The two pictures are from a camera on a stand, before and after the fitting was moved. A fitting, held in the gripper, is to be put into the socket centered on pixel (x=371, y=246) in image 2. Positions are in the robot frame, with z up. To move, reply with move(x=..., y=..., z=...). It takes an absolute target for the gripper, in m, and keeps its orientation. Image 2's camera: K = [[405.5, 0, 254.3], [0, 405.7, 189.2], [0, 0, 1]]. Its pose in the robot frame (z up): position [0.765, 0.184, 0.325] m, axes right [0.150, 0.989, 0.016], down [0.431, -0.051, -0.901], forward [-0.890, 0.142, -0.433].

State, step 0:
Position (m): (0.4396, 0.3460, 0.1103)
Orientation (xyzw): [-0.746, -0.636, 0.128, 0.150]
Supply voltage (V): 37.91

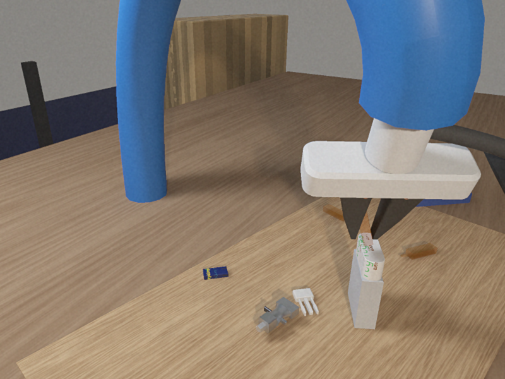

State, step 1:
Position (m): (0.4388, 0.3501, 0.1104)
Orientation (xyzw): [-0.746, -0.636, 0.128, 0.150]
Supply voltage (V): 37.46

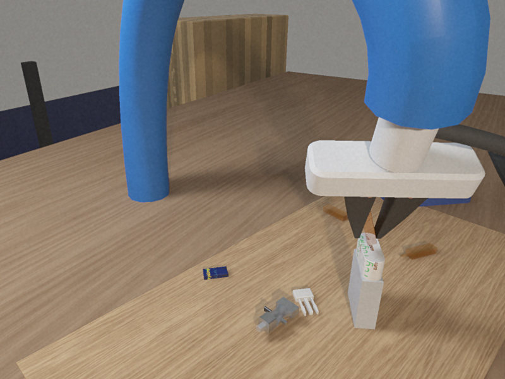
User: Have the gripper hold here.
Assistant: move(x=0.4388, y=0.3501, z=0.1104)

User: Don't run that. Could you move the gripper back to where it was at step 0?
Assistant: move(x=0.4396, y=0.3460, z=0.1103)
